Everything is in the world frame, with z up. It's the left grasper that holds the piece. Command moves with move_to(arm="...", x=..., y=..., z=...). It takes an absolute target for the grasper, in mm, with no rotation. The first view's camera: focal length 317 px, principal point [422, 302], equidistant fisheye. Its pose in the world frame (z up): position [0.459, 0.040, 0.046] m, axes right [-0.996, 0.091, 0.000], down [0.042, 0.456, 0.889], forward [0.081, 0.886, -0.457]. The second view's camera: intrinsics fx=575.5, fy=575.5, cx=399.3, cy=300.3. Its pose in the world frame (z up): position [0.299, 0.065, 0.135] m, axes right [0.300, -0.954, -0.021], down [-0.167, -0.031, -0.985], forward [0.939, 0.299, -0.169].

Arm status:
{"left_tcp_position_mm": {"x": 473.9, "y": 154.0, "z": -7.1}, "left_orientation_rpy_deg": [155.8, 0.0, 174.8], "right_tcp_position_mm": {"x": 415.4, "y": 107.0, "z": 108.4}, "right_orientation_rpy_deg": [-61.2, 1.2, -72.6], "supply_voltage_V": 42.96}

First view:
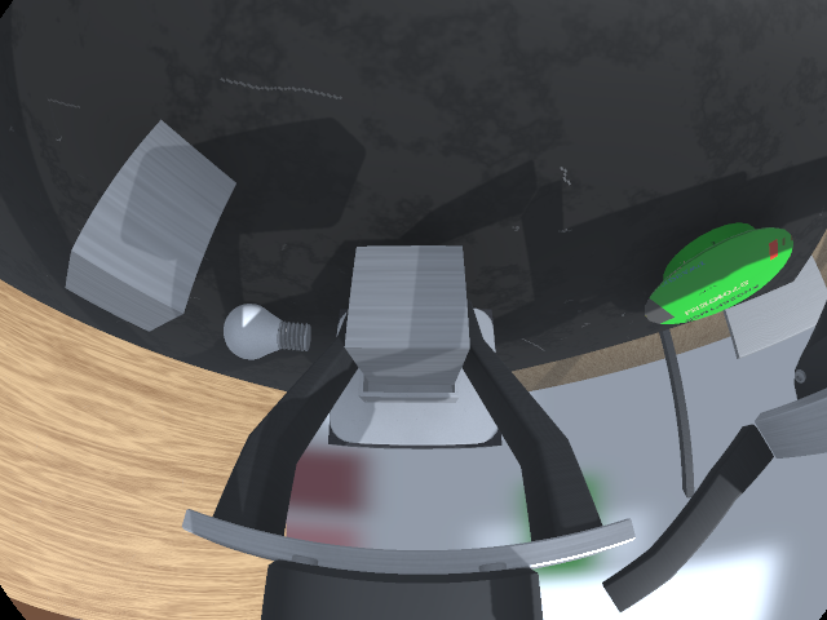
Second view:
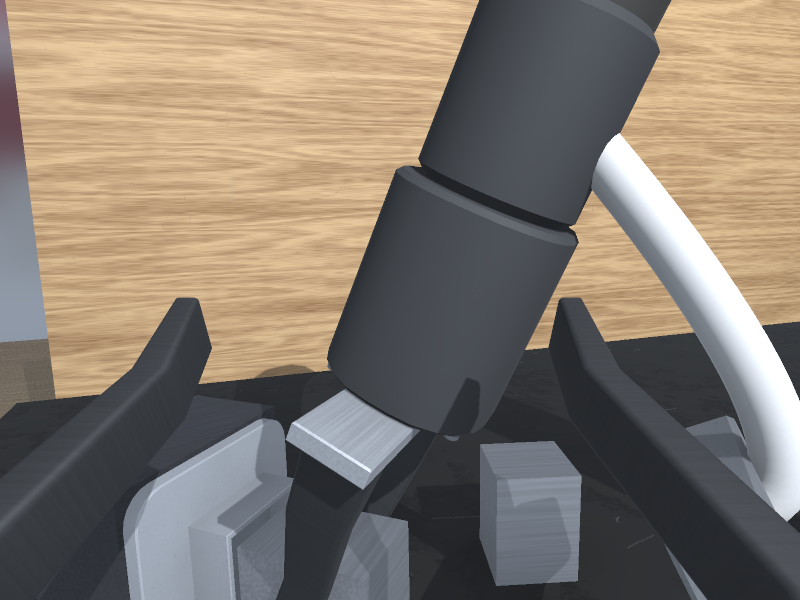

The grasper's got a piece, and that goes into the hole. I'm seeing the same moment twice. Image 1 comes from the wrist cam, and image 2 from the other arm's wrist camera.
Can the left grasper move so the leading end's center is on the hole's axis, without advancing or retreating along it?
move_to(arm="left", x=475.6, y=153.8, z=-6.0)
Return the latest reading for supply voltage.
42.96 V
